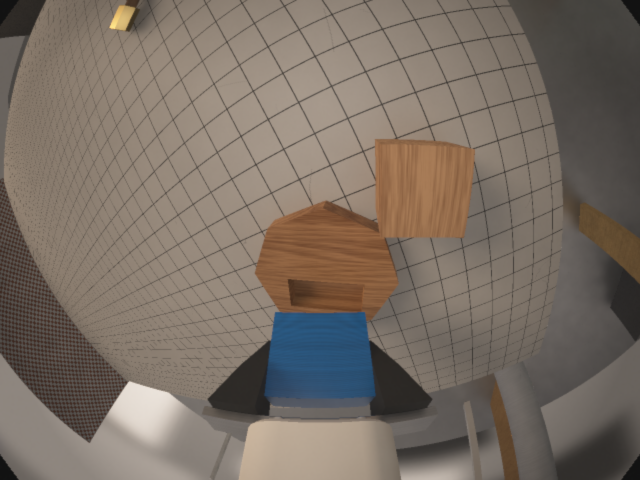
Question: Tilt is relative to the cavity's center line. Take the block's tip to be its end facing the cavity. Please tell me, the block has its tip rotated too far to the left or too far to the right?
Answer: Too far to the left.

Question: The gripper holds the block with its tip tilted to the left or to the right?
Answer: The tip is tilted to the left.

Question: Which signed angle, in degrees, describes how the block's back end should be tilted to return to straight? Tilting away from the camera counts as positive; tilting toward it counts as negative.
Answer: -10°

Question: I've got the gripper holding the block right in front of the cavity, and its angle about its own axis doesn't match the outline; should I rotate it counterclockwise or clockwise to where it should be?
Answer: Rotate it 2° counterclockwise.
